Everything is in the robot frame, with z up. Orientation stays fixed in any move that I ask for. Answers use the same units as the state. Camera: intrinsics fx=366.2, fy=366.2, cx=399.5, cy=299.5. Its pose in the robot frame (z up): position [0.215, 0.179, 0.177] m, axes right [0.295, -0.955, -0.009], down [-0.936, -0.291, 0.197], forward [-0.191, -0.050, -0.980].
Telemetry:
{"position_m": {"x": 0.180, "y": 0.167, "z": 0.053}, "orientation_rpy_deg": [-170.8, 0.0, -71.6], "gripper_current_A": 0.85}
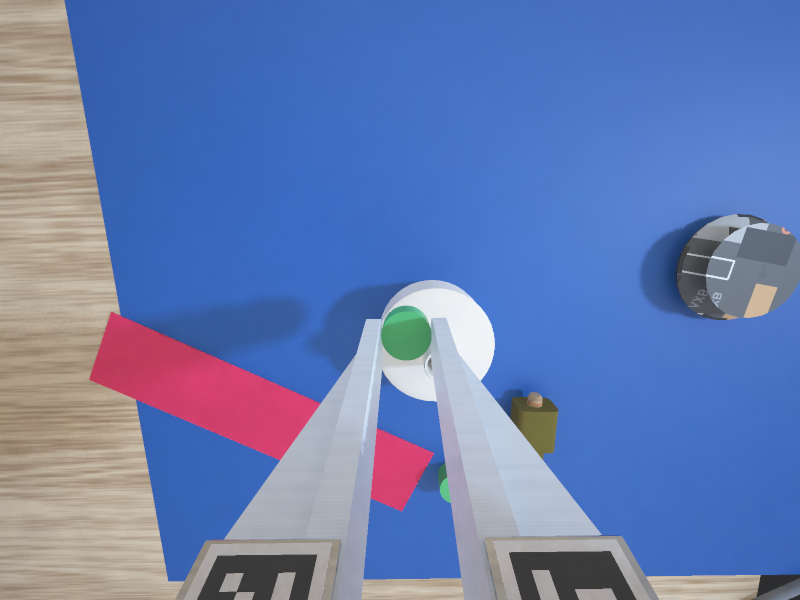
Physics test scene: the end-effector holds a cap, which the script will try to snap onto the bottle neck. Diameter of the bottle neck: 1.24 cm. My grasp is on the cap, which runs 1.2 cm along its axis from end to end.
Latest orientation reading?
[-170.8, 0.0, -71.6]

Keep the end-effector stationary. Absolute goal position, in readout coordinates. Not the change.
{"x": 0.180, "y": 0.167, "z": 0.053}

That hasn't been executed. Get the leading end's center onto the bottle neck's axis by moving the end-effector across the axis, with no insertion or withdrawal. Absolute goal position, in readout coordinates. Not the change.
{"x": 0.170, "y": 0.150, "z": 0.053}
